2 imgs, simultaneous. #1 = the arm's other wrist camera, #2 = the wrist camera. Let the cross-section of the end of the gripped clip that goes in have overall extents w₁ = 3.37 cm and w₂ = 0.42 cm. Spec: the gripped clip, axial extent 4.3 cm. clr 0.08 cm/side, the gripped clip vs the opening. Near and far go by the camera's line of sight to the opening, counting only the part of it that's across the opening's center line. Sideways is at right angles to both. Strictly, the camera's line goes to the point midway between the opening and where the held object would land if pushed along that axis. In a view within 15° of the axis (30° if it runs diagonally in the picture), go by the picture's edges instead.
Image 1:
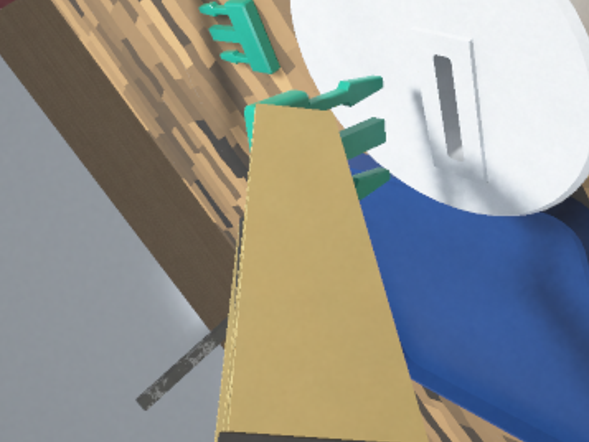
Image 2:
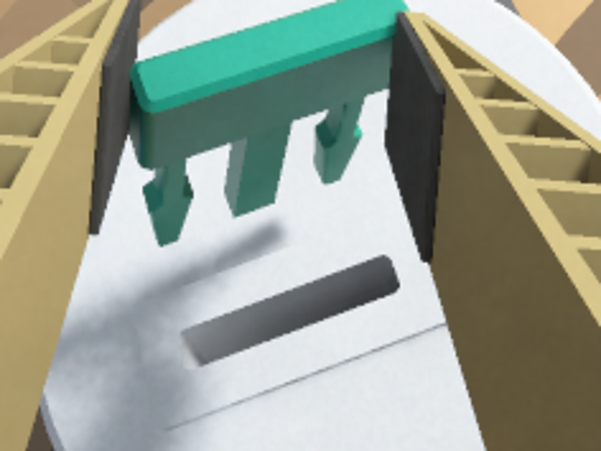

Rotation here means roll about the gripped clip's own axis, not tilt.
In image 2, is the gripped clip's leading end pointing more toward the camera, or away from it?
Away
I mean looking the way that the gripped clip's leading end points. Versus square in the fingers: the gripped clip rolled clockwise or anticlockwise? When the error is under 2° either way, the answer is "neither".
Anticlockwise
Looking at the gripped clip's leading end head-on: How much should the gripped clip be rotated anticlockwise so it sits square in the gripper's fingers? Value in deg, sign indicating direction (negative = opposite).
25
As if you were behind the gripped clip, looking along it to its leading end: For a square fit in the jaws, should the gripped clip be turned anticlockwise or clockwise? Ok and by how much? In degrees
Clockwise, 25°
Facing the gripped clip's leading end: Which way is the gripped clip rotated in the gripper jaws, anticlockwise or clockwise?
Clockwise
